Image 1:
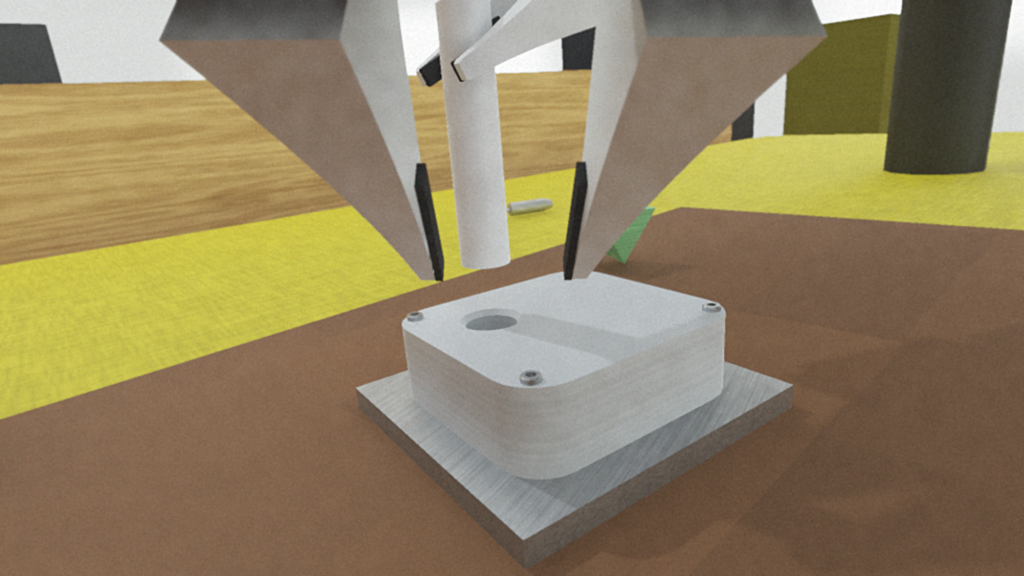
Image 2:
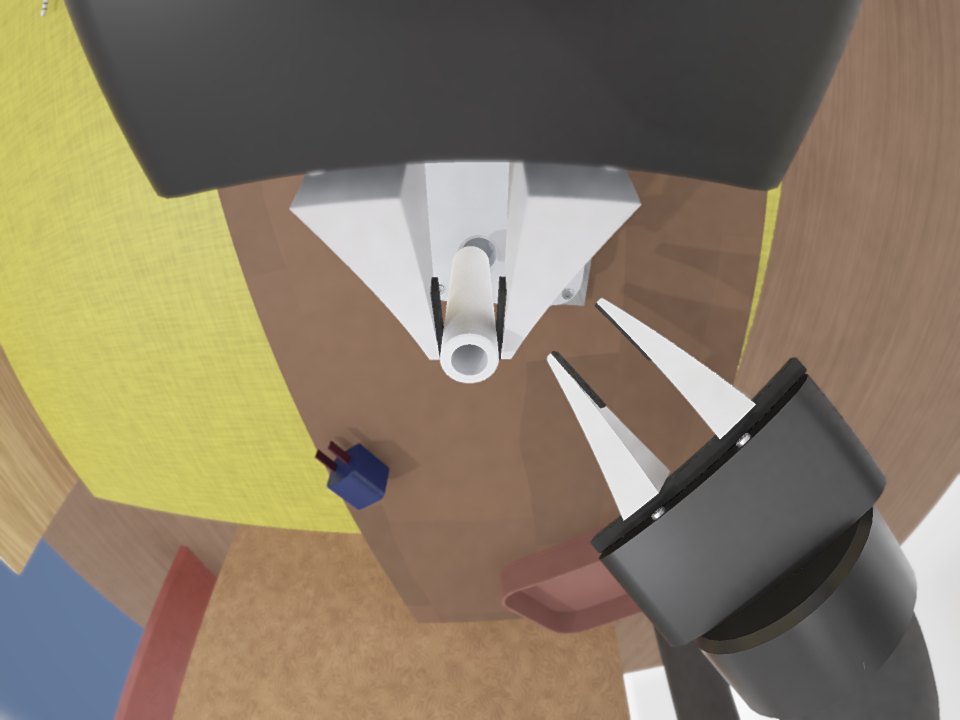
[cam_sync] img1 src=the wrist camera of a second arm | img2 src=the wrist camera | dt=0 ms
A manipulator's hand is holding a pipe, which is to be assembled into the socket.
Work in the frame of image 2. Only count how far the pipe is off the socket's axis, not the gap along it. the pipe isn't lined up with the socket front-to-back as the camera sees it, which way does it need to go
back, away from the camera
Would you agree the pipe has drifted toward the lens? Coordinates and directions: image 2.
Yes
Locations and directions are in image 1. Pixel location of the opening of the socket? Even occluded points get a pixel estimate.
(491,318)
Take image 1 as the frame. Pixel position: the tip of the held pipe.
(485,262)
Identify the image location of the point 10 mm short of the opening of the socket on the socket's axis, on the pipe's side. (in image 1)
(487,281)
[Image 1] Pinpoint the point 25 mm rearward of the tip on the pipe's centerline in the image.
(476,162)
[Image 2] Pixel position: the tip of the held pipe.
(470,263)
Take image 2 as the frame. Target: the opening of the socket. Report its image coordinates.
(478,255)
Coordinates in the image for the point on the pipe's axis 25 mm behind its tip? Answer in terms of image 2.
(470,292)
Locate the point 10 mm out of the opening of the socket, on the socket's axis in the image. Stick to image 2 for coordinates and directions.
(479,264)
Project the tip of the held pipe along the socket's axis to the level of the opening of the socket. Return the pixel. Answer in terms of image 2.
(470,251)
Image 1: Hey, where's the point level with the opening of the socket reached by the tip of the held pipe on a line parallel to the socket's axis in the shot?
(490,314)
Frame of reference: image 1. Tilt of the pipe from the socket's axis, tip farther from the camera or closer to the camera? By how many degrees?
0°
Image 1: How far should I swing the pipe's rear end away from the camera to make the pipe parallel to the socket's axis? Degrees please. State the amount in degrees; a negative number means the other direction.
0
